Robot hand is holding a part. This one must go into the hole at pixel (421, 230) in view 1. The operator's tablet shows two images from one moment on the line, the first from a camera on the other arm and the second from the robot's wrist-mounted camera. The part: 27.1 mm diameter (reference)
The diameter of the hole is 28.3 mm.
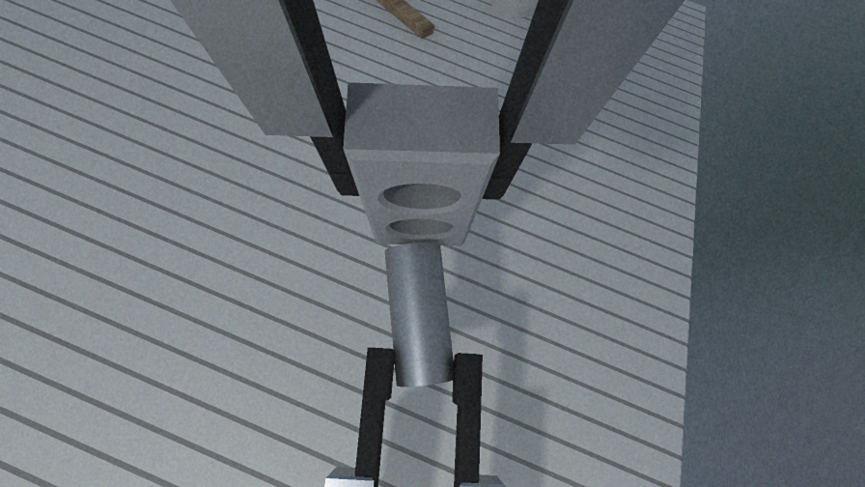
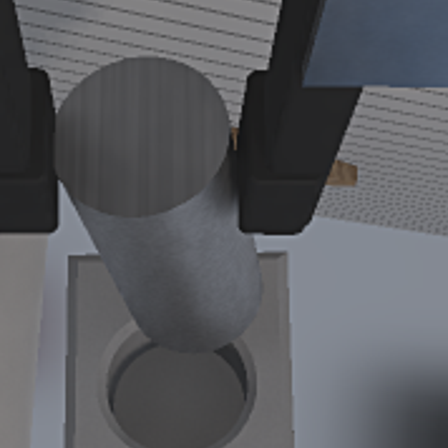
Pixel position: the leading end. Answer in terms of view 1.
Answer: [412, 248]
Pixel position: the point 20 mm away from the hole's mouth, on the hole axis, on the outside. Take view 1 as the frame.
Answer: [420, 274]
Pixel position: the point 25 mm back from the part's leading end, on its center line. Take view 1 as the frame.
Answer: [417, 300]
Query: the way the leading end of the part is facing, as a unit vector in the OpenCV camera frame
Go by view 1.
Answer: [-0.11, -0.98, 0.19]
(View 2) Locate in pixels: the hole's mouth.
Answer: [176, 382]
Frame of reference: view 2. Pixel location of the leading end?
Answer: [195, 289]
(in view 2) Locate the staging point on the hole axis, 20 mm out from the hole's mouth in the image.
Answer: [173, 356]
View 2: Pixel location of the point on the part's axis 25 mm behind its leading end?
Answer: [176, 237]
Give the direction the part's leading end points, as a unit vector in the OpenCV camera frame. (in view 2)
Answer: [0.13, 0.32, 0.94]
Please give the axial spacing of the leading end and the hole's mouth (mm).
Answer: 4.0 mm
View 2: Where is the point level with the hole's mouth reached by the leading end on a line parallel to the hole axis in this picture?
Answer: [195, 295]
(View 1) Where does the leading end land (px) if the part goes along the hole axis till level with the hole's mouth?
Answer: [412, 240]
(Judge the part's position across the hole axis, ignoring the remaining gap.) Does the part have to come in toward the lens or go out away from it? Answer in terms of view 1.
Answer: in
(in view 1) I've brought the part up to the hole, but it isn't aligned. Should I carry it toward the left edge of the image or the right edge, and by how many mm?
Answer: The right edge, 3.7 mm
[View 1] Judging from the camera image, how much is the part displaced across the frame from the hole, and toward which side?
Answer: 3.7 mm toward the left
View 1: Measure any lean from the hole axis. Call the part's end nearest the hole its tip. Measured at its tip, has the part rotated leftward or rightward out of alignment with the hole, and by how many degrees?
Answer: Leftward, 7.0°
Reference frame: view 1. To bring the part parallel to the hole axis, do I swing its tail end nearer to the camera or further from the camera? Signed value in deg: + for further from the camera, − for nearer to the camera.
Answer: -3.6
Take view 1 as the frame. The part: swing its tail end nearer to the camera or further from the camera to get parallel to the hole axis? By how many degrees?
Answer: Nearer, 3.6 deg
